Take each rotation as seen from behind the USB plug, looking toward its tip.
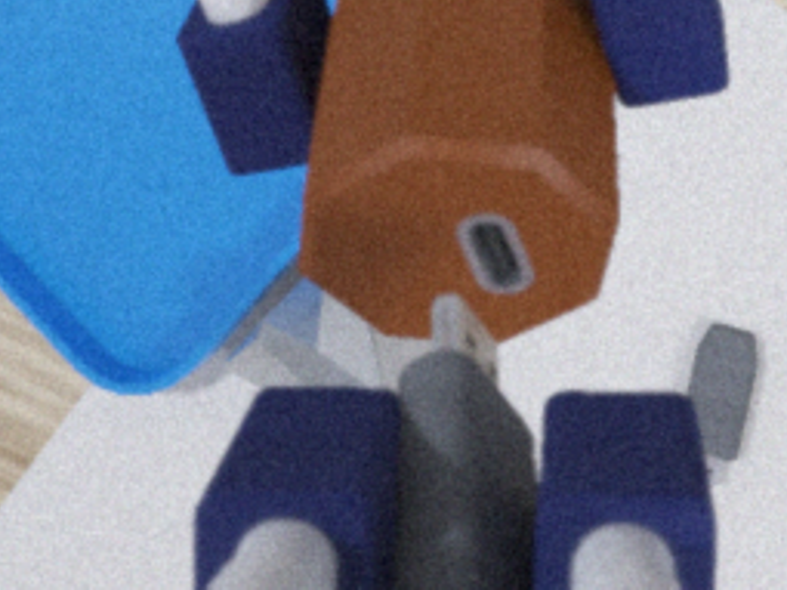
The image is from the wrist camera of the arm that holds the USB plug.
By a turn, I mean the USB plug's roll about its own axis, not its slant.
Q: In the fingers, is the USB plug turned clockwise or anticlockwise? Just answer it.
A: Anticlockwise
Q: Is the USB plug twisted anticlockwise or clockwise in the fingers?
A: Anticlockwise
